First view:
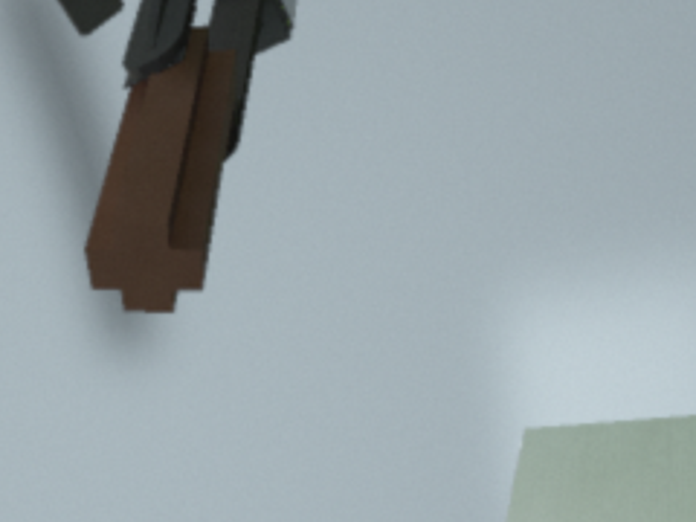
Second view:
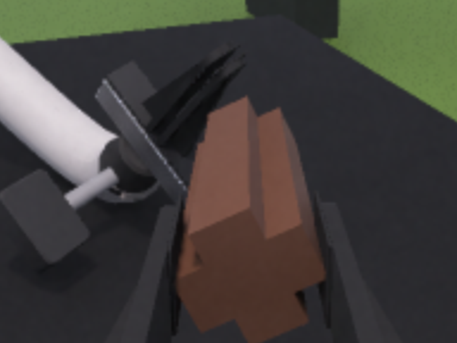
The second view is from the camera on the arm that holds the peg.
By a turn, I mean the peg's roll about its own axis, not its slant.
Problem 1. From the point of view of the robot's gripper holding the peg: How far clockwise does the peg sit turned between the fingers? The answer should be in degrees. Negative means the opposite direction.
-24
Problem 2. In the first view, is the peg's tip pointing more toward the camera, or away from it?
toward
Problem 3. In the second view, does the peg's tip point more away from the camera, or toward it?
away
